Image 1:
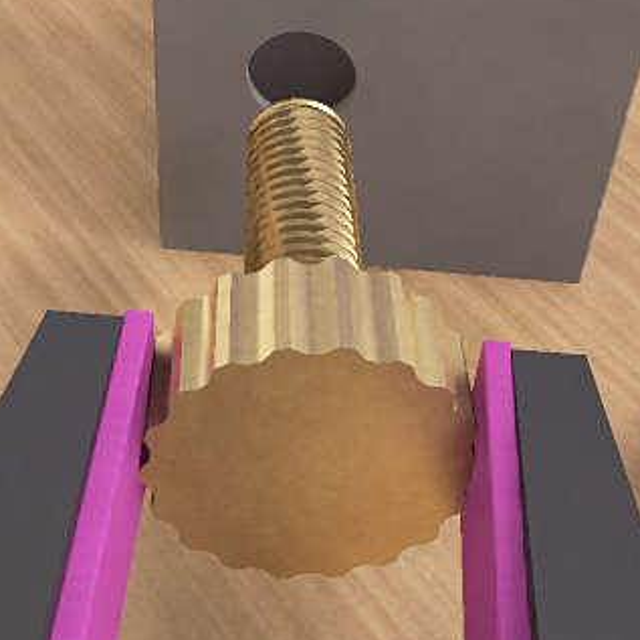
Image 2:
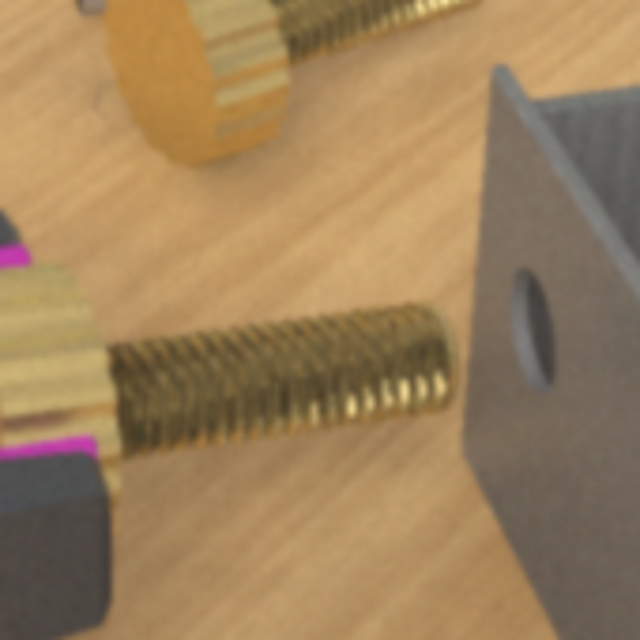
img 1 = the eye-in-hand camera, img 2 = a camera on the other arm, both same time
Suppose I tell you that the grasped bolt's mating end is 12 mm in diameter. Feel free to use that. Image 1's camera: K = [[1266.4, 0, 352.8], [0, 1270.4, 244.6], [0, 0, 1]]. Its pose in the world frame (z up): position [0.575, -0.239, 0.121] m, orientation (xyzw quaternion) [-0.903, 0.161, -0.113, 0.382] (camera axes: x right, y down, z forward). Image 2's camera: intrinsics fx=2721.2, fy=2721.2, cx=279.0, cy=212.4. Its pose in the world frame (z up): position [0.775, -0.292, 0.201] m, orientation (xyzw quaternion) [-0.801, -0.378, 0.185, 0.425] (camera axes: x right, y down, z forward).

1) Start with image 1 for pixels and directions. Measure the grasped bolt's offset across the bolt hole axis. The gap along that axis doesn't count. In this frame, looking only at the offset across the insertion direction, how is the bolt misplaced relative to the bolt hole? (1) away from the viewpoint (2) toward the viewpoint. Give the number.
1

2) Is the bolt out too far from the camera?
Yes

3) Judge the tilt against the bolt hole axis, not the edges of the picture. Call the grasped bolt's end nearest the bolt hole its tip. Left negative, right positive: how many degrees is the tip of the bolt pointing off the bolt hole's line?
-5°

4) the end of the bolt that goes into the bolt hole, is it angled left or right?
left

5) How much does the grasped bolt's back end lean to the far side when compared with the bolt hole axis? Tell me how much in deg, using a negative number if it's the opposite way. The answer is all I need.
-5

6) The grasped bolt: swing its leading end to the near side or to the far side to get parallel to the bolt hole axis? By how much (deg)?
Near side, 5°

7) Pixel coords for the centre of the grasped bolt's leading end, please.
(297, 139)

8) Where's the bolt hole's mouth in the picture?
(301, 78)

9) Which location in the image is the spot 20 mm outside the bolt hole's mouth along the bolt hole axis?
(289, 186)

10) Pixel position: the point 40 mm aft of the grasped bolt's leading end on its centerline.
(308, 388)

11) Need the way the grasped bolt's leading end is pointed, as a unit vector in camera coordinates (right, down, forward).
[-0.06, -0.62, 0.78]

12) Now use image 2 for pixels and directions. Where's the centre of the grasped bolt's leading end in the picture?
(436, 355)

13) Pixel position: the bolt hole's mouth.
(532, 330)

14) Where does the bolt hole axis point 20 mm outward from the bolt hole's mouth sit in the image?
(347, 359)

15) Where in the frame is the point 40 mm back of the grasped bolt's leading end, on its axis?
(63, 410)

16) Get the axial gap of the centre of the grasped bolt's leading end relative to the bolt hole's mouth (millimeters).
10 mm

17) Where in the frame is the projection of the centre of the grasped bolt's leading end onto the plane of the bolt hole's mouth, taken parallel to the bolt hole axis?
(533, 340)

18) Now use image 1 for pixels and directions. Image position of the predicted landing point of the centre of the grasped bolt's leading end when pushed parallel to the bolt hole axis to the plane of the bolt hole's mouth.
(303, 85)
